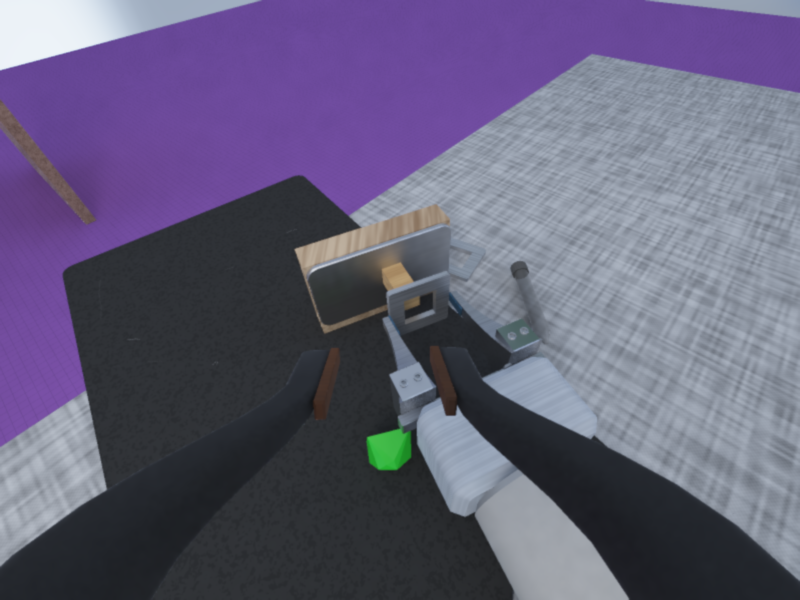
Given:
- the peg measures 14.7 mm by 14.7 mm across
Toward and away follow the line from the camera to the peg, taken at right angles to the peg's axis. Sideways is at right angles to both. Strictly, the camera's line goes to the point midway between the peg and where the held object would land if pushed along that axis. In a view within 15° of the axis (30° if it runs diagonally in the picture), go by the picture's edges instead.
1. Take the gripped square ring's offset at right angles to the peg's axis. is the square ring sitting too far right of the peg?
yes

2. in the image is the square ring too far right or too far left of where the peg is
too far right

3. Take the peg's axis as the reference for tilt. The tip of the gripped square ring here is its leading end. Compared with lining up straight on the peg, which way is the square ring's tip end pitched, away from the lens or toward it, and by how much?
Away from the lens, 2.2°

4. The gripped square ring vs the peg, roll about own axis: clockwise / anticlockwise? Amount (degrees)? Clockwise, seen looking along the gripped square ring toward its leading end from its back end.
1.1° clockwise

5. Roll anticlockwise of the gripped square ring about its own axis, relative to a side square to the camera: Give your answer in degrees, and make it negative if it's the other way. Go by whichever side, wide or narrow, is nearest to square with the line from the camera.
-21.5
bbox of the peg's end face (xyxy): [399, 290, 419, 312]
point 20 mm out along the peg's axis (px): (423, 322)
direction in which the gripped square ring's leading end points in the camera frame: [-0.41, -0.65, 0.64]
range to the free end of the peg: 25.9 cm
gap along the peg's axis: 6.1 mm
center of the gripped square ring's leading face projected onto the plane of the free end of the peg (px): (413, 297)
